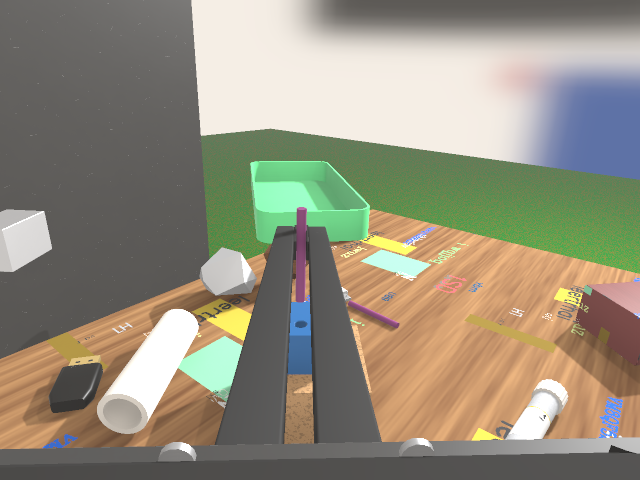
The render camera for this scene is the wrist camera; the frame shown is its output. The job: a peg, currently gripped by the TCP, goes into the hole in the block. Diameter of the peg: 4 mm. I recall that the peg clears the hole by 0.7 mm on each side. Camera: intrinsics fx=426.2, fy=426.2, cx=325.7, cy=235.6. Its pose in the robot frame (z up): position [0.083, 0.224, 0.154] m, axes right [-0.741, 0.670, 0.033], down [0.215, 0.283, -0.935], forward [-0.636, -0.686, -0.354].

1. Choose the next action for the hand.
It's lined up and straight, so guide it straight in.
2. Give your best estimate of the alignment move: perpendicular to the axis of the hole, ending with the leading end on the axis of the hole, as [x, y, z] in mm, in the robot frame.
[-0.3, 0.1, 0.0]
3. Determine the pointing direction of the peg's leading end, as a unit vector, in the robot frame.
[0.00, 0.00, -1.00]
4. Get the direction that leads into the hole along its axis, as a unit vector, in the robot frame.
[0.00, 0.00, -1.00]
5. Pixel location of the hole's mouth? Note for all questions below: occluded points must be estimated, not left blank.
(300, 324)
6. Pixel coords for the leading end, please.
(300, 300)
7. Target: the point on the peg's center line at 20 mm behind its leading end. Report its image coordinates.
(300, 257)
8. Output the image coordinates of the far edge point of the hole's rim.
(300, 320)
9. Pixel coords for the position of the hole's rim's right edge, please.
(306, 324)
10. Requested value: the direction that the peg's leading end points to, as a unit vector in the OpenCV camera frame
[-0.04, 0.93, 0.35]
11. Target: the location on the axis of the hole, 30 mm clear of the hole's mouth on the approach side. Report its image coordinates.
(301, 261)
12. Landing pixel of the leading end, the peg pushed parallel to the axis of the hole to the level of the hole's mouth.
(299, 324)
